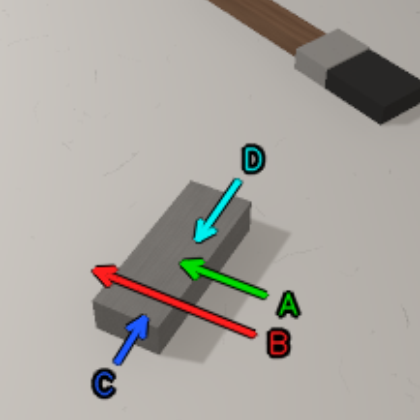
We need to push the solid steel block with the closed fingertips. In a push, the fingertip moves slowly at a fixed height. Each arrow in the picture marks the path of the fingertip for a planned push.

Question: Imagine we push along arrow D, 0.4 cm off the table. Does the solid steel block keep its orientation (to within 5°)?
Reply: Yes.
